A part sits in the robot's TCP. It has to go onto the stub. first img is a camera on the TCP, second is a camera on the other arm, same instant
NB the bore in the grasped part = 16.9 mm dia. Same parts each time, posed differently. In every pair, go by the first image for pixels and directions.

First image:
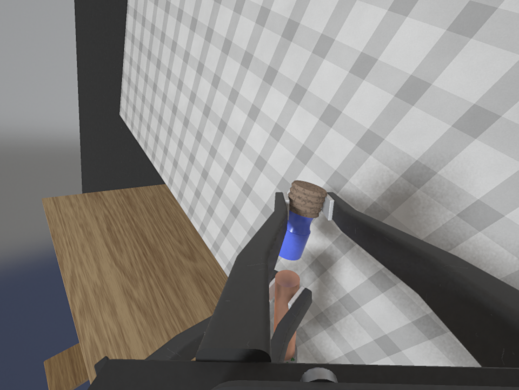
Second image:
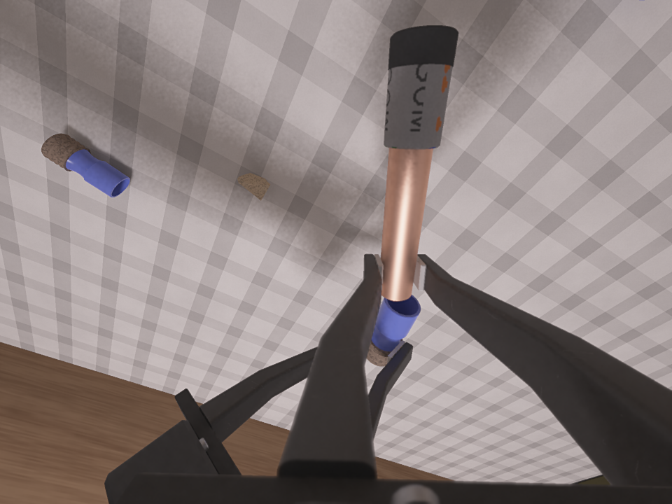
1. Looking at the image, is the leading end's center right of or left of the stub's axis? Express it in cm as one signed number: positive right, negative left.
-0.12
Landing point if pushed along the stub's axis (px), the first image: (286, 267)

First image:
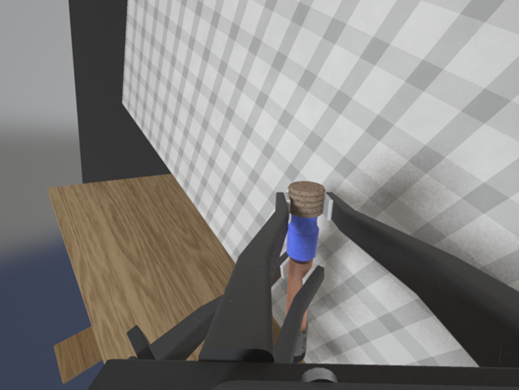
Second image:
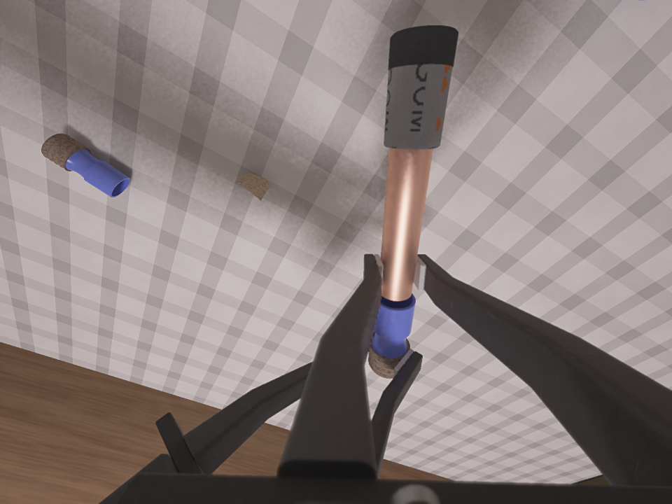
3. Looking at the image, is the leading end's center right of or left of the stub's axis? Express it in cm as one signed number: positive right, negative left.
-0.03
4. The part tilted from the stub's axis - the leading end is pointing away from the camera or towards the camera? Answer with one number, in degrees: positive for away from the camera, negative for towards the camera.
0.0
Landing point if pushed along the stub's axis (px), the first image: (300, 256)

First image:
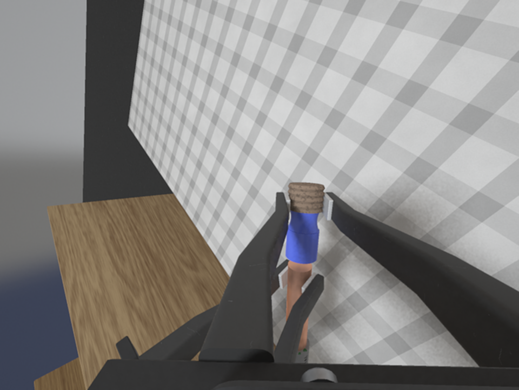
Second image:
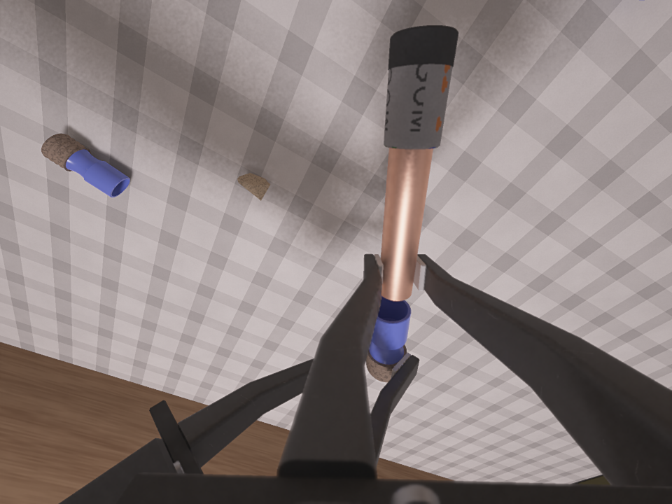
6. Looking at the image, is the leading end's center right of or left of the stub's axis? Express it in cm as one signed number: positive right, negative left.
0.03
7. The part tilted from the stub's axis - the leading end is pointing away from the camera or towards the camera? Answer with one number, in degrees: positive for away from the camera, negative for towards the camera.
-5.6
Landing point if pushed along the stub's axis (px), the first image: (300, 267)

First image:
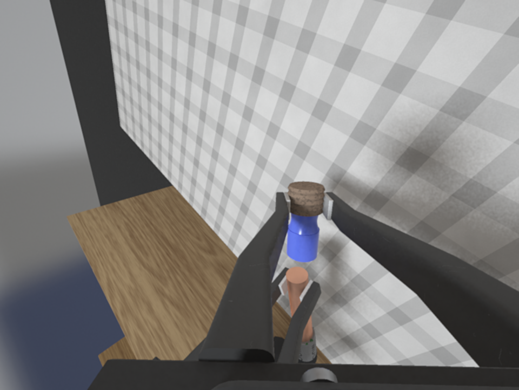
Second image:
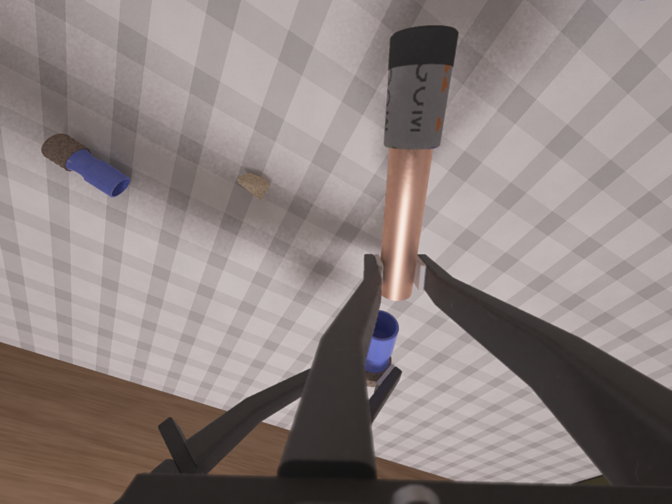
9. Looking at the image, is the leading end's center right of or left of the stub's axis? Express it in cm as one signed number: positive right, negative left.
0.47
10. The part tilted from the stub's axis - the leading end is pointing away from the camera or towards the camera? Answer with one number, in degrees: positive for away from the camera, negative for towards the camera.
-6.7
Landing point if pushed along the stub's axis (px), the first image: (303, 277)
